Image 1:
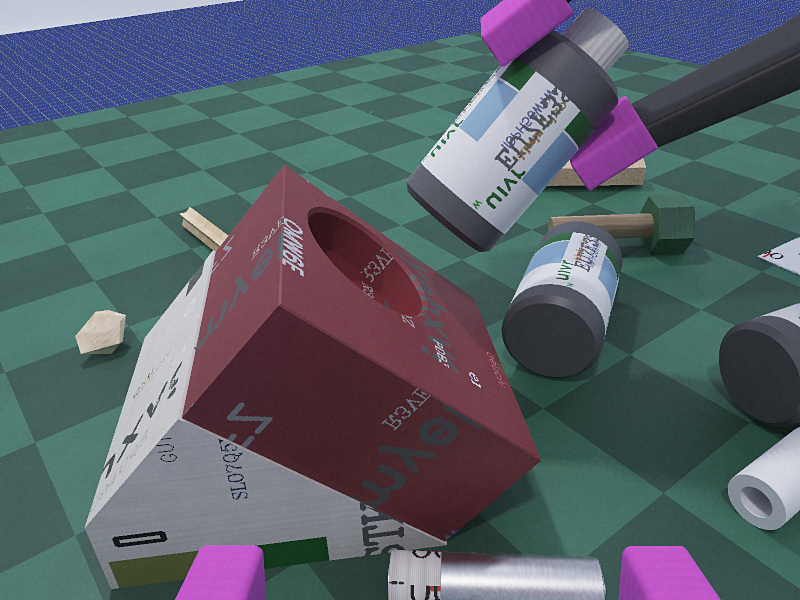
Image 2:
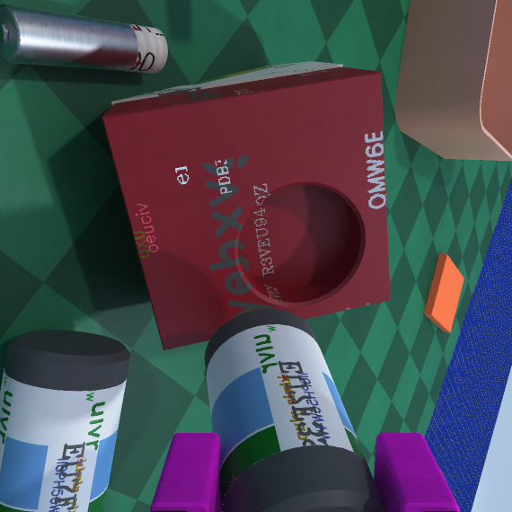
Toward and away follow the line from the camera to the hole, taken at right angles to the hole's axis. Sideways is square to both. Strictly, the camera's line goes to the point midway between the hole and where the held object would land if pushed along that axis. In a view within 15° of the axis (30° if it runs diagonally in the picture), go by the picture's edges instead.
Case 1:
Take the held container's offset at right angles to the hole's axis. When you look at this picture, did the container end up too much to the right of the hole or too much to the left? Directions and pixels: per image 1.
right
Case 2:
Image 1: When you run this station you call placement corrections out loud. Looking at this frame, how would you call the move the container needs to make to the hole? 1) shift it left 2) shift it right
1
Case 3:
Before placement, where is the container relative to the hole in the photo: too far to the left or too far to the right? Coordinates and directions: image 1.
It's too far to the right.
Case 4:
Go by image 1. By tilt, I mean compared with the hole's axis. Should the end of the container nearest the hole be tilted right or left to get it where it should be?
left
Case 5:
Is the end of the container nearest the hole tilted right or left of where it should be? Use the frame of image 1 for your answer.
right
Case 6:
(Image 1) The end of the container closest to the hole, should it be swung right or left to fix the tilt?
It should be swung left.
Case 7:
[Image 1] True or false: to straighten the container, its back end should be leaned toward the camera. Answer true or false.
true
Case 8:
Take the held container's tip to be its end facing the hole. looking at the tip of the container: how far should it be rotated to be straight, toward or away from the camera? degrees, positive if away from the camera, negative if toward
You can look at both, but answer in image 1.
+8°
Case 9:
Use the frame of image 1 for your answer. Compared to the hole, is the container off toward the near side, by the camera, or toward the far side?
Toward the far side, 29.6 mm.
